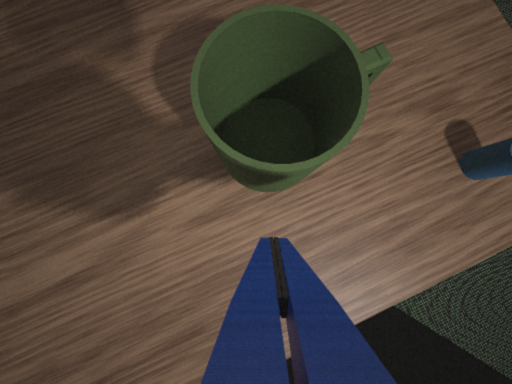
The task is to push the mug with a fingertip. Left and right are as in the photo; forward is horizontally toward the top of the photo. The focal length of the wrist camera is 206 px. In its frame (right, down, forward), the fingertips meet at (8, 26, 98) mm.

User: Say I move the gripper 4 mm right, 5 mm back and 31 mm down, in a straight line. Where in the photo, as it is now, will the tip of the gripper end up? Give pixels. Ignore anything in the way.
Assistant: (275, 246)

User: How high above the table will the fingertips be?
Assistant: 40 mm

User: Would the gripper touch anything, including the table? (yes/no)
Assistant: no

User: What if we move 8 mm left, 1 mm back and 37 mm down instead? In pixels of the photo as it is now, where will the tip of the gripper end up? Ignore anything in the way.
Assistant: (254, 238)

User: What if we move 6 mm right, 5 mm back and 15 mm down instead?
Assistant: (281, 250)
